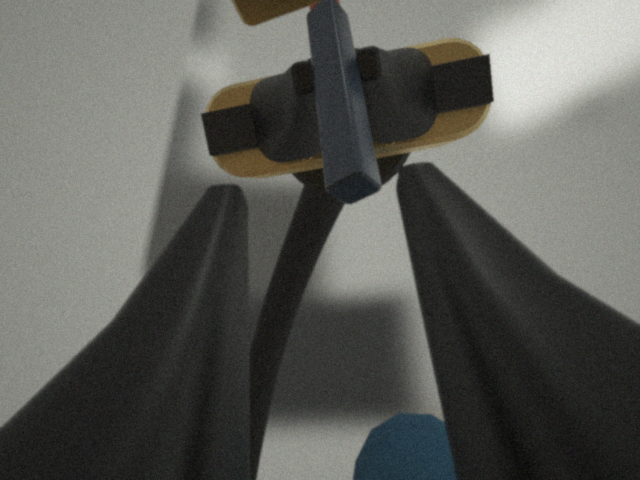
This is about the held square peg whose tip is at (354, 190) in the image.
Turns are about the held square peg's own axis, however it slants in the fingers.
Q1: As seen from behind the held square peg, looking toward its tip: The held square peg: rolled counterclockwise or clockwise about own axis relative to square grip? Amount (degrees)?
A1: Clockwise, 29°

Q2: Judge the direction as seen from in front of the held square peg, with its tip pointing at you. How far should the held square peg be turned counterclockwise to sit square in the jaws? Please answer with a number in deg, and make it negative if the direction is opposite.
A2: -29
